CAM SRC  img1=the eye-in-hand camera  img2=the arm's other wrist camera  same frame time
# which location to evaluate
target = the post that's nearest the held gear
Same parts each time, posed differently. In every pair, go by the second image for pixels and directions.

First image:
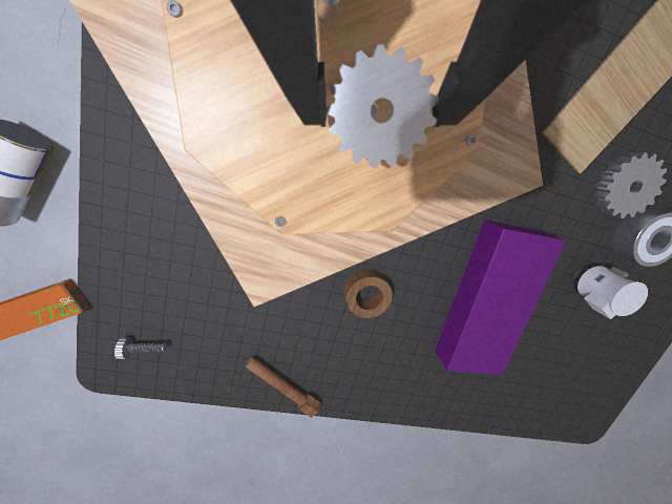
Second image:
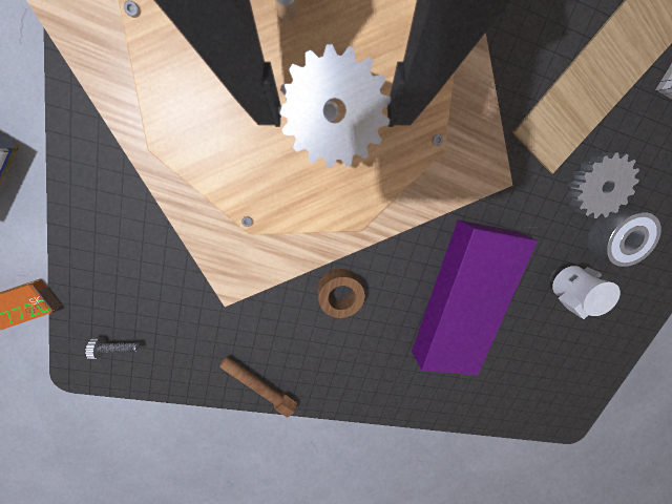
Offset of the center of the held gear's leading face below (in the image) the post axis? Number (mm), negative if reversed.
0.9
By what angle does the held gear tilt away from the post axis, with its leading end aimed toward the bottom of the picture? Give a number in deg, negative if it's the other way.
-3
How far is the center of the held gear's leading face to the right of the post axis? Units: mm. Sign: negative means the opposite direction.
1.1
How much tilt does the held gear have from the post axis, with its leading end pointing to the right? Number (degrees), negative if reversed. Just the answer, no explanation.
7
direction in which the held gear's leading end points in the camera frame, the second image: [0.00, -0.39, 0.92]

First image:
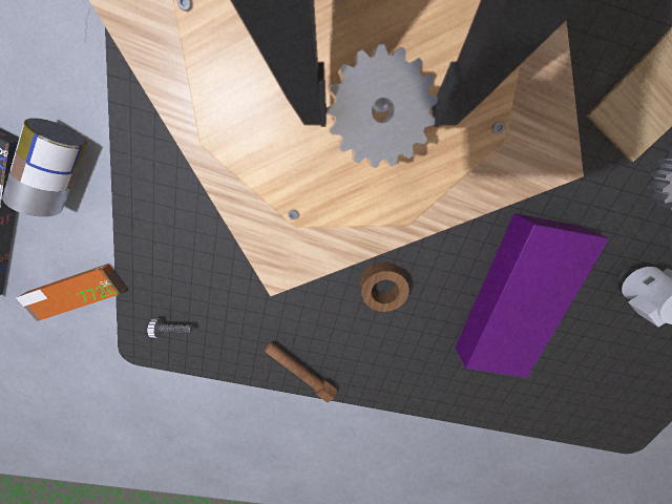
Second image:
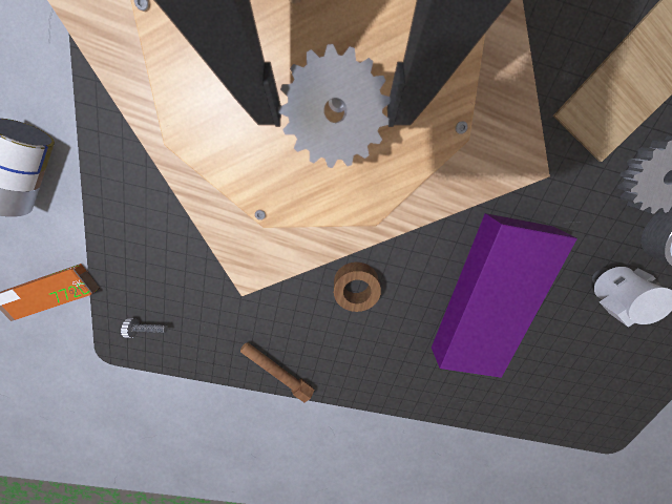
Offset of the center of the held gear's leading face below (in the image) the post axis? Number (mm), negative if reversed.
4.3
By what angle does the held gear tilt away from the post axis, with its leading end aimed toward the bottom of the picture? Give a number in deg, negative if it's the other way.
0
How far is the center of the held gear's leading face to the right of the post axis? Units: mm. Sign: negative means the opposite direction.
-2.2
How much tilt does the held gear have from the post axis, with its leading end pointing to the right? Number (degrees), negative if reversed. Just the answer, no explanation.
-5
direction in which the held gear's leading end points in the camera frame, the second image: [-0.09, -0.38, 0.92]

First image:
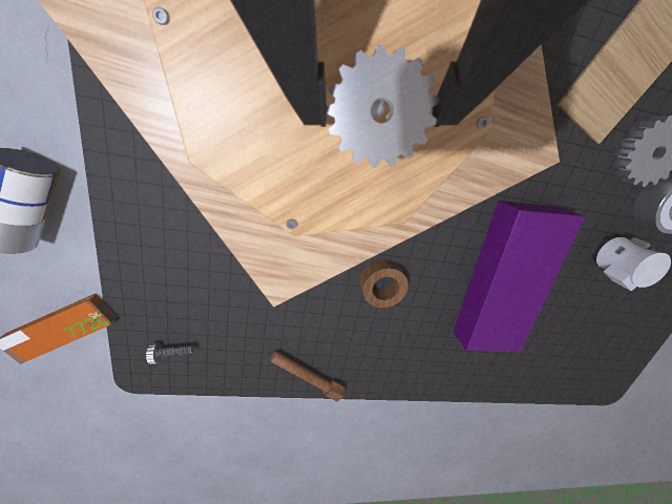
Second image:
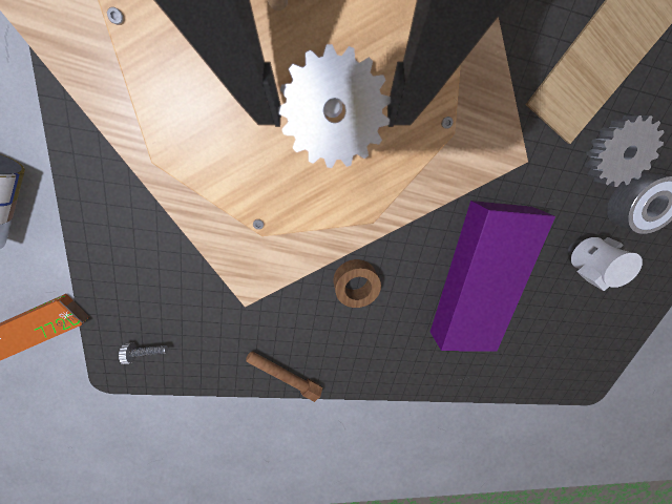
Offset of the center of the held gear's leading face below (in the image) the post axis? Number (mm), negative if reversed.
1.8
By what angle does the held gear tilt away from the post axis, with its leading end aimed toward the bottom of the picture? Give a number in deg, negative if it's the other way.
1
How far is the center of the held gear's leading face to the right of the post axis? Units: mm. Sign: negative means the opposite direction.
0.2
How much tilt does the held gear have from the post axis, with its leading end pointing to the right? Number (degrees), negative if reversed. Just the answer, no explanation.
7
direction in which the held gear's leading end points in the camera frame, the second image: [0.00, -0.39, 0.92]

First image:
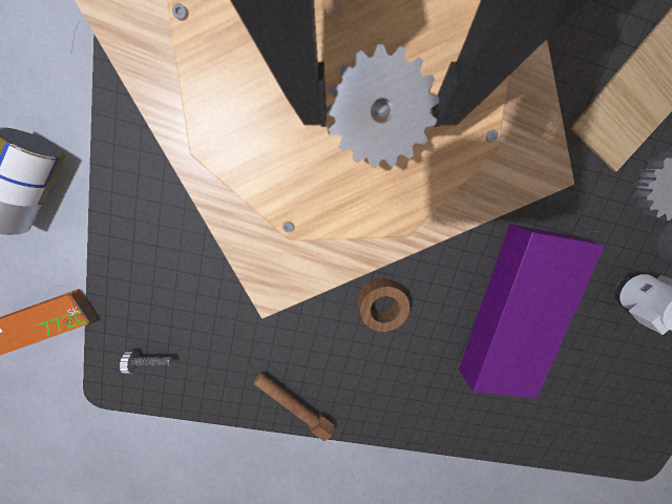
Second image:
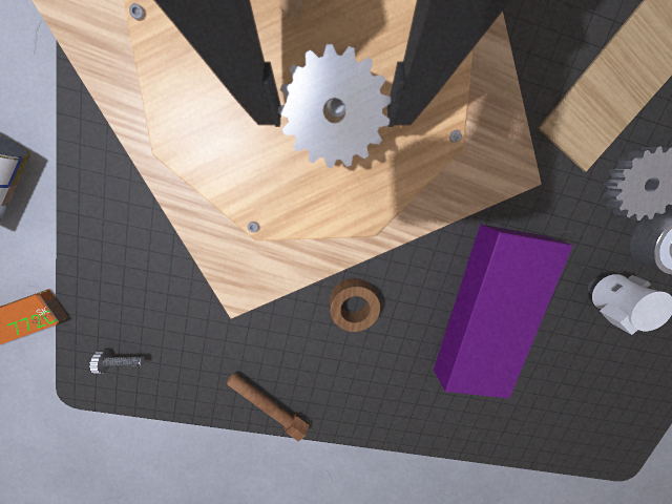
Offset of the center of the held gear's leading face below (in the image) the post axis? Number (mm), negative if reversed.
2.8
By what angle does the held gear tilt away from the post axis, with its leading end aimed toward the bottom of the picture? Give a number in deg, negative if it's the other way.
-7
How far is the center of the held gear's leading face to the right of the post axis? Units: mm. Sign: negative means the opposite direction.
-1.3
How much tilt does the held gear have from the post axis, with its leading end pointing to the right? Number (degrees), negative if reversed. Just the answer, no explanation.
4
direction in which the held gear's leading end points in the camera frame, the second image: [0.00, -0.39, 0.92]
